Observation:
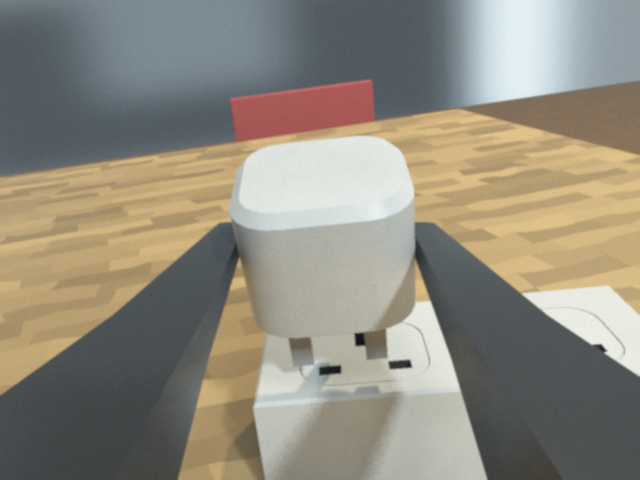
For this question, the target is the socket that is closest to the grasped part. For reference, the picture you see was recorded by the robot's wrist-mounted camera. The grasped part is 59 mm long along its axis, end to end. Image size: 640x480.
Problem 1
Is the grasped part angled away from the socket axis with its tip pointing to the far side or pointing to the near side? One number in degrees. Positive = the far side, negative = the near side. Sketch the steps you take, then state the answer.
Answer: If it were straight, the grasped part would be seen about 59° from end-on
It's seen about 46° from end-on
Its upper end leans 59 - 46 = 13° to the near side, so its tip points to the far side
=> +13
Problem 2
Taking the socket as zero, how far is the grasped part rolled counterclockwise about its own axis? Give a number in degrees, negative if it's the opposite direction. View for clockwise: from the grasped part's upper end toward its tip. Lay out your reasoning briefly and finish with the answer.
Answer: Across its tip, its midline runs from [294, 340] to [383, 332]
Matched to the socket, that would run from [294, 340] to [383, 332]
So it's rolled about 0°
=> 0
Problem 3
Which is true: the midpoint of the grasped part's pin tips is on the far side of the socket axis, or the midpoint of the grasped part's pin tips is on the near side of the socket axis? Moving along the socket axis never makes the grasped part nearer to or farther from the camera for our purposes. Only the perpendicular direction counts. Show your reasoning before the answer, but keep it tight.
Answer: Tip at [338, 336], socket at [363, 351]
Gap along the axis ≈ 9.2 mm
Pushed straight in, it lands at [341, 361]
Its miss has a component of 8.6 px to the near side
Scale that way ≈ 1.69 px/mm
Offset = 8.6 / 1.69 = 5.1 mm
=> Near side
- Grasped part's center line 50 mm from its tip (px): [322, 200]
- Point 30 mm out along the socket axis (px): [356, 267]
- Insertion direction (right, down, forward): [0.10, 0.93, 0.36]
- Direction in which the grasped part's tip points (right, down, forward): [0.10, 0.82, 0.56]
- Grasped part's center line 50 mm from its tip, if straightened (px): [323, 184]
